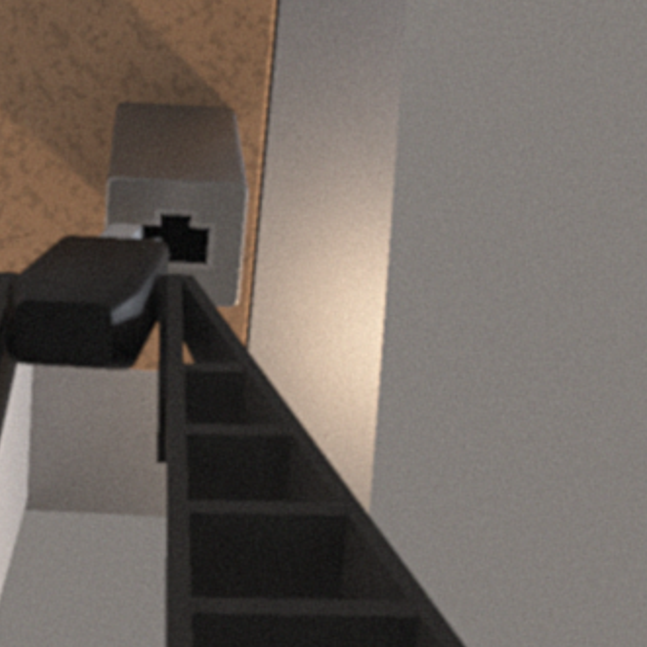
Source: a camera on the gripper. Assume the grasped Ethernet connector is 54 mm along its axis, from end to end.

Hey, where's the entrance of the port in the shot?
(174, 244)

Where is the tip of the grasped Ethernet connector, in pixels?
(126, 256)

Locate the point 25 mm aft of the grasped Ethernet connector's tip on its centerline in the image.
(101, 287)

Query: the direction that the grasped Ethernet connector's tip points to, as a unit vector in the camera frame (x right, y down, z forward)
[0.13, -0.14, 0.98]

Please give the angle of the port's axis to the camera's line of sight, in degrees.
24 deg

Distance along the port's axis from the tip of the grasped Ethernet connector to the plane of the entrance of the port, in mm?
8.0 mm

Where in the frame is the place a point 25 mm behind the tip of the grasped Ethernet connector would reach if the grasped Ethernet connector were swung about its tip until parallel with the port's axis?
(121, 327)

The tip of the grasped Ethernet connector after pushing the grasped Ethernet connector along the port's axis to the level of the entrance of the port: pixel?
(127, 237)

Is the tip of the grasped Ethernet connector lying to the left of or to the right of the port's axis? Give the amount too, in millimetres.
left, 8.0 mm

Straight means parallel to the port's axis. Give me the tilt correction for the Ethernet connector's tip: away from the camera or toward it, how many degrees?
Toward the camera, 14°

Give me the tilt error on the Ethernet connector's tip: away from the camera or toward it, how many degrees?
Away from the camera, 14°

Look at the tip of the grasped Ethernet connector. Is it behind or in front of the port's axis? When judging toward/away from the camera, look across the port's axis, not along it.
in front

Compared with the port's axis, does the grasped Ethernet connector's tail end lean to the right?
no

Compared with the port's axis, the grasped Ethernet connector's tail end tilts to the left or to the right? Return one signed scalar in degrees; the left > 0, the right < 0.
7

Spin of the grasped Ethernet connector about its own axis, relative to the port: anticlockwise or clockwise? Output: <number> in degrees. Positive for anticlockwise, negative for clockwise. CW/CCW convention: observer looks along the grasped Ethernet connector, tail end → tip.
2
